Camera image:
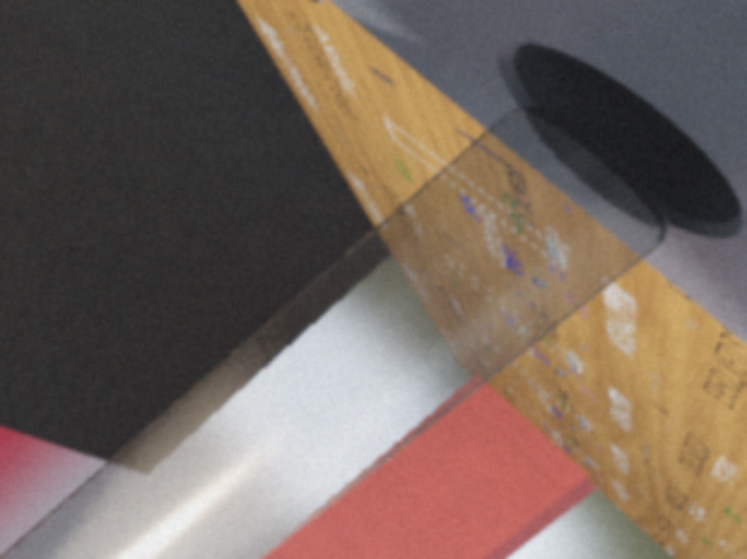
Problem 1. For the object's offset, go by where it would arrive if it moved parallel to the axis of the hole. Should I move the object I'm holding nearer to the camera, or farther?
I should move it nearer.
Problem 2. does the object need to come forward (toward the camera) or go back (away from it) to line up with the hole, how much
forward, 4.8 mm
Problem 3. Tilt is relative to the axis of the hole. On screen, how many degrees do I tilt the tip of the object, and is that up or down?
2°, up
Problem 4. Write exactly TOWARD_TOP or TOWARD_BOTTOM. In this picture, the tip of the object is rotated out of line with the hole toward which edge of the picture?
TOWARD_BOTTOM
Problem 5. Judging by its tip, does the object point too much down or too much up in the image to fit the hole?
down
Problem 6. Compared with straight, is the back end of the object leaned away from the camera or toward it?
Away from the camera
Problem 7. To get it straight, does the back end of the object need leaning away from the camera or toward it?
Toward the camera
